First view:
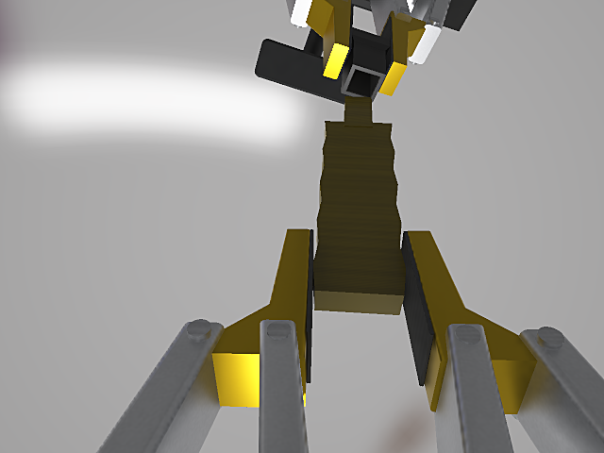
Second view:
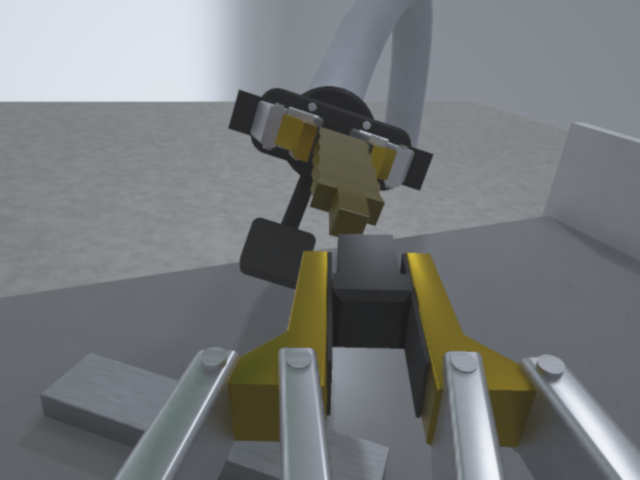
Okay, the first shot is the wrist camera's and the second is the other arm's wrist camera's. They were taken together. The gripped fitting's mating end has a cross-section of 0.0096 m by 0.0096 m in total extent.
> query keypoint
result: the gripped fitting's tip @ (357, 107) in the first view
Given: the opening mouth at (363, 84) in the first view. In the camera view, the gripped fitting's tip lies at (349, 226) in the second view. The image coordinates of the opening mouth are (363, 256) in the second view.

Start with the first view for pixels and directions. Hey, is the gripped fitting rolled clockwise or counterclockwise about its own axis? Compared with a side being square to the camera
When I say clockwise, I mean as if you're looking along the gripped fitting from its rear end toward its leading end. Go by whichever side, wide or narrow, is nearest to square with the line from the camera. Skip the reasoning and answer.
clockwise
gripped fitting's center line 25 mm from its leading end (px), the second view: (346, 195)
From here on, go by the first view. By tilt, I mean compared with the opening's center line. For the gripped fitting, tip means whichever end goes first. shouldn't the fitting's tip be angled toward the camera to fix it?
yes
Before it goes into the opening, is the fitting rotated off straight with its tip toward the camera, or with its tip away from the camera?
It's rotated with its tip away from the camera.
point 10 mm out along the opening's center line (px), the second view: (361, 236)
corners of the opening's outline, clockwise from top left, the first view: (355, 69), (380, 77), (370, 97), (346, 90)
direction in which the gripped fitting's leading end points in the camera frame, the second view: [0.00, 0.45, -0.89]
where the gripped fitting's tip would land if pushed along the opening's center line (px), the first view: (358, 76)
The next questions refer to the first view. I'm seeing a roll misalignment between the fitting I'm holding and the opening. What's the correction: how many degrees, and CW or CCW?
17° CW
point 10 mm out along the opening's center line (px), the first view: (362, 99)
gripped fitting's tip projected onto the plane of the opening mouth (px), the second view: (351, 264)
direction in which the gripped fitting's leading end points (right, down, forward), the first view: [0.08, -0.71, 0.70]
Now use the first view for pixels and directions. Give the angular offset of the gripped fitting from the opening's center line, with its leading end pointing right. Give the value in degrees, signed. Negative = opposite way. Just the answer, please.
-1
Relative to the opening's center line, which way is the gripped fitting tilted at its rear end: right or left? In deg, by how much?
1° right
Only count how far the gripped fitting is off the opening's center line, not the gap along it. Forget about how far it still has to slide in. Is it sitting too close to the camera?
Yes
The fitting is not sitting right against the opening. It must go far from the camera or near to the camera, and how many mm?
Far from the camera, by 3.4 mm.
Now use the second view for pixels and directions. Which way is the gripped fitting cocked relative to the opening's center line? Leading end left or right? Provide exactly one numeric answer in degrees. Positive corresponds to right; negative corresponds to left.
1
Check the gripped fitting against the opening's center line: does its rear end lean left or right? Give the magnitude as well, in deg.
1° left
